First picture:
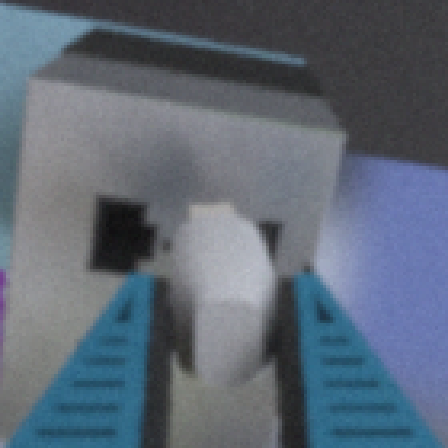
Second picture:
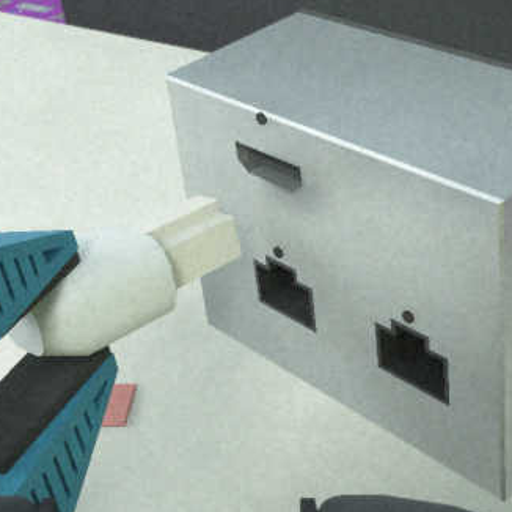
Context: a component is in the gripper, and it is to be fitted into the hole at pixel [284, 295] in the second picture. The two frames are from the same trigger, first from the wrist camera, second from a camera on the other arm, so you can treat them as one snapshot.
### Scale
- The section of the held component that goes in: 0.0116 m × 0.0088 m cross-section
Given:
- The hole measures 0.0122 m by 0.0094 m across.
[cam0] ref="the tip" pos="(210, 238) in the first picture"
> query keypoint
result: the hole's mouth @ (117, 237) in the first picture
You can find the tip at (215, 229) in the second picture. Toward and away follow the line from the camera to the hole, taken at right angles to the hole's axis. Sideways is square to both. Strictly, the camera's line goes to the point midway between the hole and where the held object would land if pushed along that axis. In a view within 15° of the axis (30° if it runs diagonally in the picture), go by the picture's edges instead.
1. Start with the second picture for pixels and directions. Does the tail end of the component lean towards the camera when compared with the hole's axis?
yes
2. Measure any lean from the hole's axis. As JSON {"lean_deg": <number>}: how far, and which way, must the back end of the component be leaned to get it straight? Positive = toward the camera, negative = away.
{"lean_deg": -3}
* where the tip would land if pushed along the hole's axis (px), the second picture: (252, 207)
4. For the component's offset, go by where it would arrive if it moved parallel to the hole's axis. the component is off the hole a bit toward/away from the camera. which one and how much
toward, 6 mm
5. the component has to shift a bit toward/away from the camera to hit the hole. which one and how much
away, 6 mm
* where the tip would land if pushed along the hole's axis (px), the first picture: (211, 222)
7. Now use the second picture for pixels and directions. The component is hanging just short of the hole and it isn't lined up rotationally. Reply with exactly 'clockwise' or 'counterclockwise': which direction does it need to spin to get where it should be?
clockwise
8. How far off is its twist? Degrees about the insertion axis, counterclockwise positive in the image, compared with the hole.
+10
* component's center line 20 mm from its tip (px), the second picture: (113, 279)
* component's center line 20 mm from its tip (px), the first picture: (219, 289)
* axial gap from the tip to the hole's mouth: 8 mm
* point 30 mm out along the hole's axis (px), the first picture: (91, 310)
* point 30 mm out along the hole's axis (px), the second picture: (142, 388)
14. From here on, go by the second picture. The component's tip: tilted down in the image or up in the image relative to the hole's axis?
down
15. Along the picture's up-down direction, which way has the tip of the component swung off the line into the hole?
Downward
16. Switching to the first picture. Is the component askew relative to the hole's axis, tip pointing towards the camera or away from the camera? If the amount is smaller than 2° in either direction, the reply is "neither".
neither
